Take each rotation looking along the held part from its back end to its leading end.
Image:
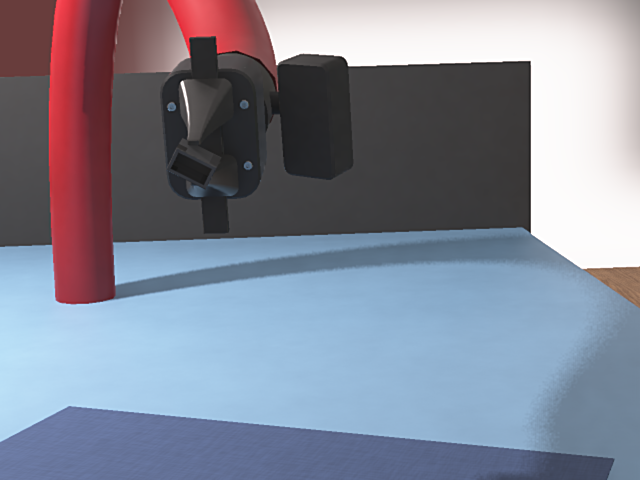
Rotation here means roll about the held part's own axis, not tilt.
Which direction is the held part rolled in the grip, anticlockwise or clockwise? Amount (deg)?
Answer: 29.3° anticlockwise
